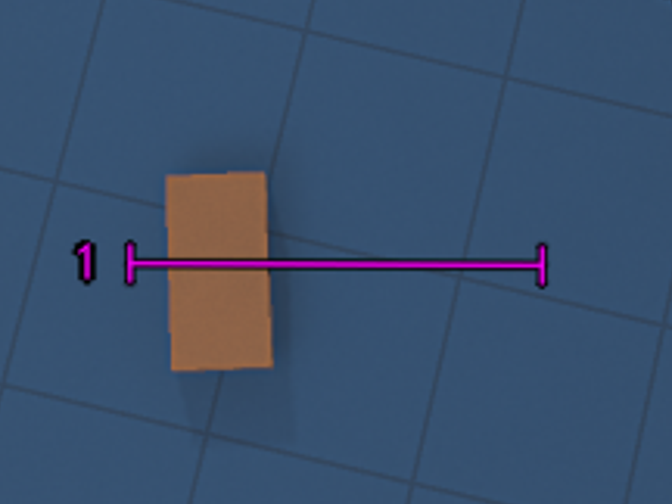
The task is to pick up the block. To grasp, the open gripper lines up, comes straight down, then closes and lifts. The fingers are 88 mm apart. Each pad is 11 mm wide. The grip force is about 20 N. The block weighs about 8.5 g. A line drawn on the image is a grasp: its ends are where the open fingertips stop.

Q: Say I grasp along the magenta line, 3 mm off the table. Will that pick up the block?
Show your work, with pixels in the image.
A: Open fingertips: [130, 263] and [542, 265]
Way in: clear.
The fingers overlap it by 8 mm from their tips.
Width at the pads: 20 mm
Once gripped, the pads press on it head-on.
Weight: about 8.5 g
Center of mass: [220, 272], 2 mm horizontally from the middle of where it's gripped
The pads can hold that.
Answer: Yes.
